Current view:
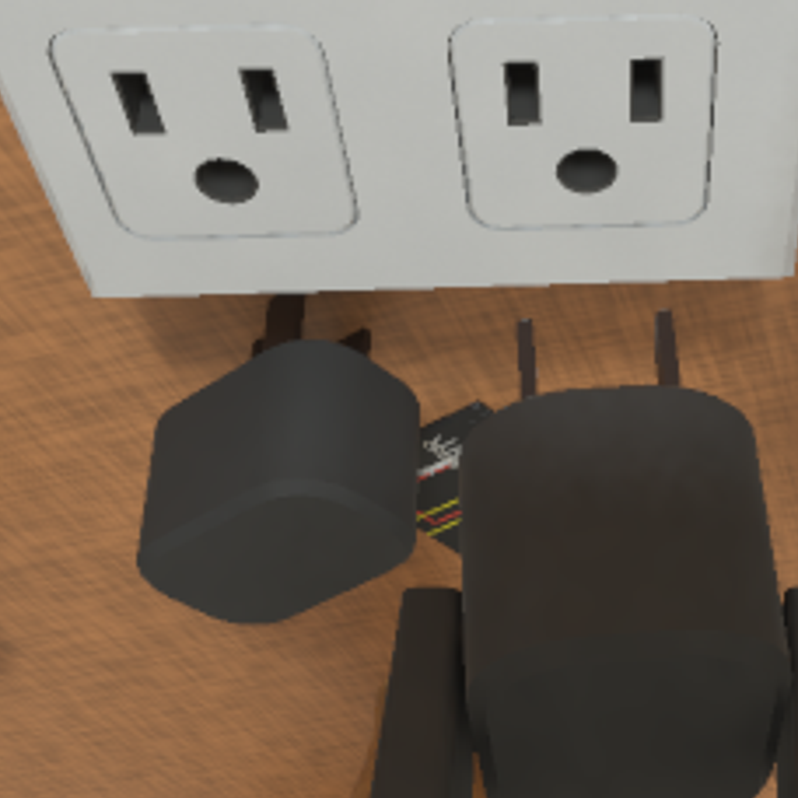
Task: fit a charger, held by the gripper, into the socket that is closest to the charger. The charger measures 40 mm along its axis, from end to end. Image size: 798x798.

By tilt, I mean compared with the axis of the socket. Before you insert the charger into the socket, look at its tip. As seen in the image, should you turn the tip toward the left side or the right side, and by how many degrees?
The right side, 2.4 degrees
